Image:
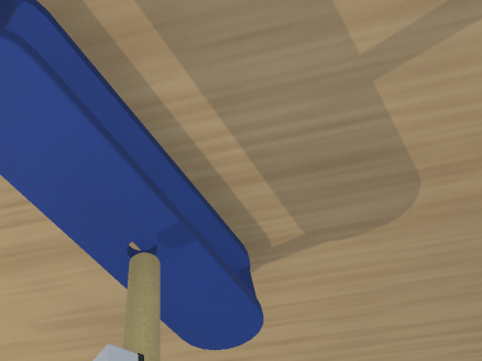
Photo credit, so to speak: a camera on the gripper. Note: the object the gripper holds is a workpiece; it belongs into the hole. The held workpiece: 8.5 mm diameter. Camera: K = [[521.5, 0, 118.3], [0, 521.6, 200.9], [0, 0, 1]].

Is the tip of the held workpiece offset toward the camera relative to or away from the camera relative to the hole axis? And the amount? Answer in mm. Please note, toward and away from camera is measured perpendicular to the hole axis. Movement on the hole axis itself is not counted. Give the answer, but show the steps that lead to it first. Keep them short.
Tip at (144,264), hole at (142,250)
Gap along the axis ≈ 4.8 mm
Pushed straight in, it lands at (144,252)
Its miss has a component of 2.3 px away from the camera
Scale that way ≈ 2.55 px/mm
Offset = 2.3 / 2.55 = 0.9 mm
Answer: Away, 0.9 mm
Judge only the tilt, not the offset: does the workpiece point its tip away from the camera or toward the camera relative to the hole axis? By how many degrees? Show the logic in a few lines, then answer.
Tip at (144,264)
20 mm back along its center line: (142,318)
If it were straight, that would be at (146,323)
The difference has a component of 5.3 px toward the camera
At about 2.6 px/mm, that's 5.3 / 2.6 = 2.0 mm
Its back end leans asin(2.0 / 20) = 6° that way, so its tip points away from the camera
Answer: Away, 6°
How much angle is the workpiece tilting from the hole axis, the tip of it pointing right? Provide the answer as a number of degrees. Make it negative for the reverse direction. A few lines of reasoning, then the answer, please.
Tip at (144,264)
20 mm back along its center line: (142,318)
If it were straight, that would be at (146,323)
The difference has a component of 3.8 px left
At about 4.11 px/mm, that's 3.8 / 4.11 = 0.9 mm
Its back end leans asin(0.9 / 20) = 3° that way, so its tip points right
Answer: 3
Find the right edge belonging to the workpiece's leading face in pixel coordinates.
(160,264)
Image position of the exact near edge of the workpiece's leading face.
(144,252)
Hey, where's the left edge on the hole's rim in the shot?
(126,250)
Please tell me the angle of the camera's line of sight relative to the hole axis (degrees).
44°
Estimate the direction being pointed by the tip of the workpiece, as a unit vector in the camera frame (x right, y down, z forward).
[0.07, -0.55, 0.83]
